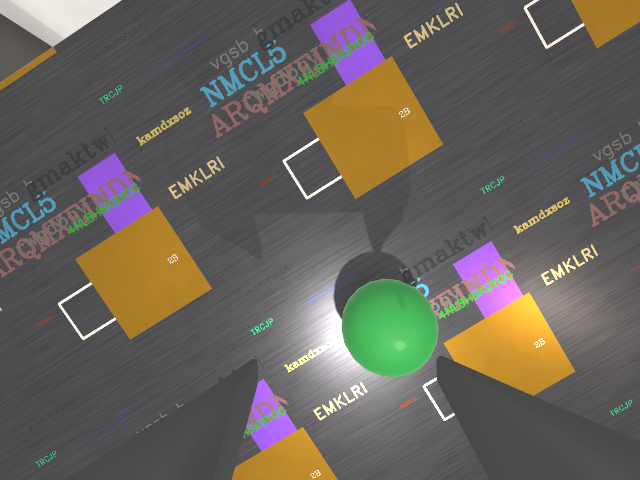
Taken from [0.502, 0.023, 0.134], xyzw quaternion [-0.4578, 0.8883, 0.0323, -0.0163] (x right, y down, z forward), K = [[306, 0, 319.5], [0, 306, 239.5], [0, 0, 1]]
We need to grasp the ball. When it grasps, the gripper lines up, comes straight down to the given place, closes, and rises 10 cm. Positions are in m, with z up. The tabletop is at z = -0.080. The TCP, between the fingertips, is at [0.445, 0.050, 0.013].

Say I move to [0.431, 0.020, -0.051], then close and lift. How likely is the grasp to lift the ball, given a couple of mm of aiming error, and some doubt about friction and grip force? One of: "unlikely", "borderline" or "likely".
likely

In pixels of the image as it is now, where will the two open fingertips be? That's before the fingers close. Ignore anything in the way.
[332, 309] and [451, 307]

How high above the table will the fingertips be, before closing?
0.029 m

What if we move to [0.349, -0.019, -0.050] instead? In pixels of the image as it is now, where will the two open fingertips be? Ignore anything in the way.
[459, 380] and [576, 378]

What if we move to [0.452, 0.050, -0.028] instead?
[266, 323] and [400, 321]

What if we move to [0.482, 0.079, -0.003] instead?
[165, 325] and [325, 323]

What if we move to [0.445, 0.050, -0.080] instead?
[284, 306] and [387, 304]
